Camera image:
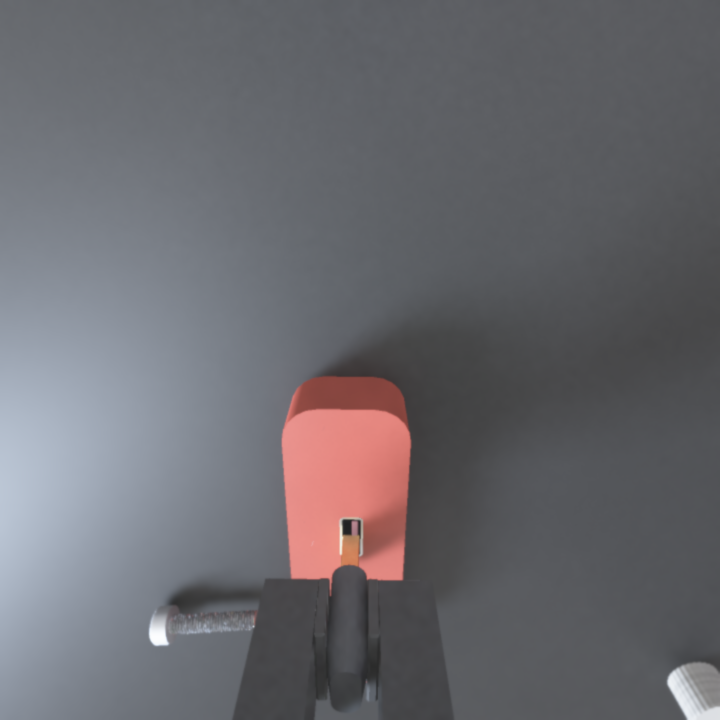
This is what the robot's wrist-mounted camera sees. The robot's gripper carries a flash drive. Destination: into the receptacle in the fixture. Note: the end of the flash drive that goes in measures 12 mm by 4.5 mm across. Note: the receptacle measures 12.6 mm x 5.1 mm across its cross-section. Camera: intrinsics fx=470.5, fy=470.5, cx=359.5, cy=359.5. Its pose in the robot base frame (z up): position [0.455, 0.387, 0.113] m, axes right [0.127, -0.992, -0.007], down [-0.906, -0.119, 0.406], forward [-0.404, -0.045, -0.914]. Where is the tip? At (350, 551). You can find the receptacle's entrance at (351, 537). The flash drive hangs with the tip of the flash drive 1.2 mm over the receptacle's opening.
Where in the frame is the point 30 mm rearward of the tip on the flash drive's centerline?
(347, 662)
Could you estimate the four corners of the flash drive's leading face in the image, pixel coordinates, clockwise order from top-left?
(342, 534), (359, 534), (359, 568), (342, 568)
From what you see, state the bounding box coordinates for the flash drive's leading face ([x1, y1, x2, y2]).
[342, 534, 359, 568]
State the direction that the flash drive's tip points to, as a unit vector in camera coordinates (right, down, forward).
[0.01, -0.40, 0.92]
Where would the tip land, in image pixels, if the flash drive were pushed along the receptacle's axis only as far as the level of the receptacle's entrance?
(350, 548)
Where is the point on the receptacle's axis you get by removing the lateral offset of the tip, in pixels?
(351, 540)
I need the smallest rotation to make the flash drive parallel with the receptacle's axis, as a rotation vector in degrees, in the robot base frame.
[0, 0, 0]
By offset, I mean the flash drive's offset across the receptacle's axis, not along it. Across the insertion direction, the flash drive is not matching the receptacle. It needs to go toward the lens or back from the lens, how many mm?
Toward the lens, 3.9 mm.
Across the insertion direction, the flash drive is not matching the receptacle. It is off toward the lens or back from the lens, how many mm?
Back from the lens, 3.9 mm.
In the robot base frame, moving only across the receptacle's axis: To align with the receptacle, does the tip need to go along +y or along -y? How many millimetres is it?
+y, 0.4 mm
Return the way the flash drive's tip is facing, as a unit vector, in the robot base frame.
[-0.01, 0.00, -1.00]
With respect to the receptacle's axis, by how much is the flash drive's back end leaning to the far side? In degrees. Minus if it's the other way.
0
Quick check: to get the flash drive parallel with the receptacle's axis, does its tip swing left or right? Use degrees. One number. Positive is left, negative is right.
0
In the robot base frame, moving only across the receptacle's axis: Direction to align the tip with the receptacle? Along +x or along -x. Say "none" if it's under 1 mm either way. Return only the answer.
+x
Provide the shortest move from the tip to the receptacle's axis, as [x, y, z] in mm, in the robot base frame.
[3.9, 0.4, 0.0]
